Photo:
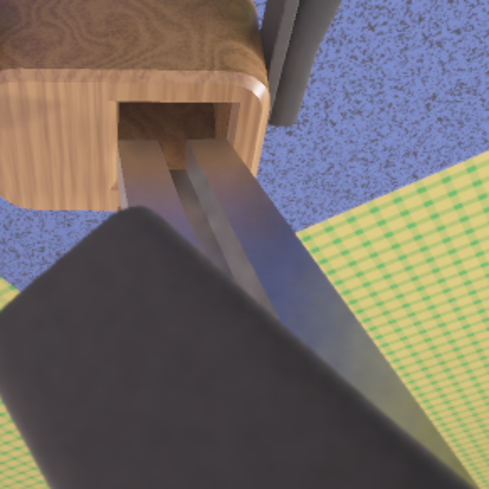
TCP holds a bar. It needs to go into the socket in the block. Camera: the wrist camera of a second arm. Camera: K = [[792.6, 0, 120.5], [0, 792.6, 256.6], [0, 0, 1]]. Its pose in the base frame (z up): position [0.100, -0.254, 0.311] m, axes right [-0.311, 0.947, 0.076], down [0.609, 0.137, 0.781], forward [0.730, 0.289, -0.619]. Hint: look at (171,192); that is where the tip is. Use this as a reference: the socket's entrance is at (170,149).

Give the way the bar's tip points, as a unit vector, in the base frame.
[0.46, 0.18, -0.87]
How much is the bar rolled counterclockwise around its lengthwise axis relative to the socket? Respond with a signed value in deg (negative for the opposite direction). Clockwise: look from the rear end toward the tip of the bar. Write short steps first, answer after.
Across its tip, its midline runs from (117,193) to (224,191)
Matched to the socket, that would run from (117,193) to (224,191)
So it's rolled about 0°
Answer: 0
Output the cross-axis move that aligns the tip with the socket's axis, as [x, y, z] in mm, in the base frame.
[2.7, 1.3, 0.0]
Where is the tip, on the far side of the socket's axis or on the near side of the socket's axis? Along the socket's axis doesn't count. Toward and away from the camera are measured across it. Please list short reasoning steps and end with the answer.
Tip at (171,192), socket at (170,149)
Gap along the axis ≈ 11.6 mm
Pushed straight in, it lands at (169,134)
Its miss has a component of 14.5 px to the near side
Scale that way ≈ 4.84 px/mm
Offset = 14.5 / 4.84 = 3.0 mm
Answer: Near side
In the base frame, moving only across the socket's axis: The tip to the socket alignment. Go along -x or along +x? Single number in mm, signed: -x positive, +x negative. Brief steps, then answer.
Move right ≈ 0.2 mm, along [-0.38, 0.92, 0.09]
Move to the far side ≈ 3.0 mm, along [0.93, 0.38, -0.01]
x: 0.2 × -0.38 + 3.0 × 0.93 = 2.7 mm
Answer: -2.7
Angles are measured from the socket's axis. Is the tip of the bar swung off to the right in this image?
No.
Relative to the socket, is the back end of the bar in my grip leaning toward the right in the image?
Yes
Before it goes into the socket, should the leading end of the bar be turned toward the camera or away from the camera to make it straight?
toward
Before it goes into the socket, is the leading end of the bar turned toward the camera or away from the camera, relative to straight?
away
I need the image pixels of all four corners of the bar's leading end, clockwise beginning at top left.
(116,140), (226,138), (222,241), (117,244)
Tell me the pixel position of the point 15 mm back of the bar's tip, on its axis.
(183,228)
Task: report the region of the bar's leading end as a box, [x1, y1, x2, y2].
[116, 138, 226, 244]
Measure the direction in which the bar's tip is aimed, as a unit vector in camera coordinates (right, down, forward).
[-0.04, -0.37, 0.93]
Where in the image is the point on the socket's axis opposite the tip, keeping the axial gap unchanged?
(172,206)
